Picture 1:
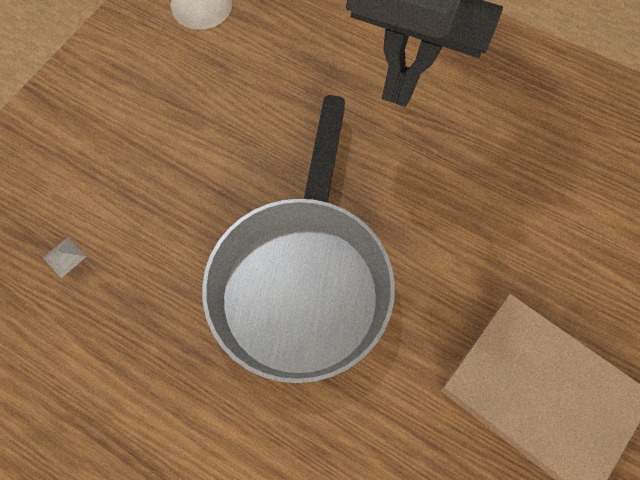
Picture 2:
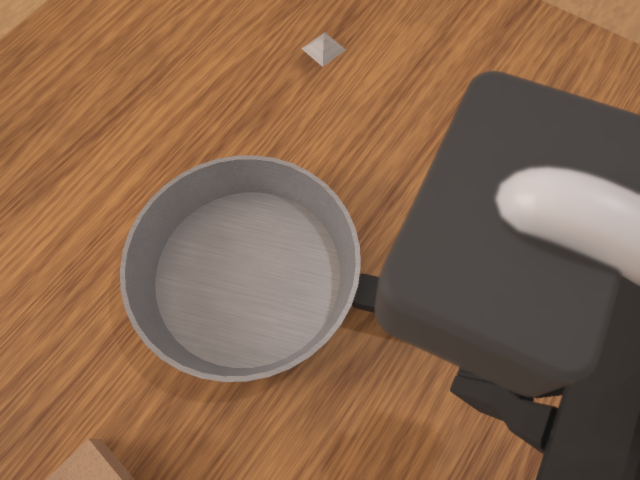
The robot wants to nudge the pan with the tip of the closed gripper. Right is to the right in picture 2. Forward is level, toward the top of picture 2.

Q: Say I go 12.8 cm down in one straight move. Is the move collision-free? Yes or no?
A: No
